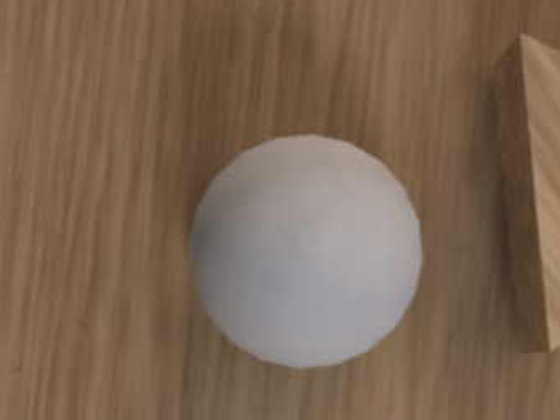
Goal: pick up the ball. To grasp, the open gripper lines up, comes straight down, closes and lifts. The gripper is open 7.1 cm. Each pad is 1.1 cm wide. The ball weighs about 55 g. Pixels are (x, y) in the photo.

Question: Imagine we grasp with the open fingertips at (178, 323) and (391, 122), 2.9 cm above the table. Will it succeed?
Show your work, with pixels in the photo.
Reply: Way in: clear.
The fingers overlap it by 2.7 cm from their tips.
Width at the pads: 5.5 cm
Once gripped, the pads press on it about 15° from head-on.
Weight: about 55 g
Center of mass: (305, 252), 0.8 cm horizontally from the middle of where it's gripped
The pads can hold that.
Answer: Yes.
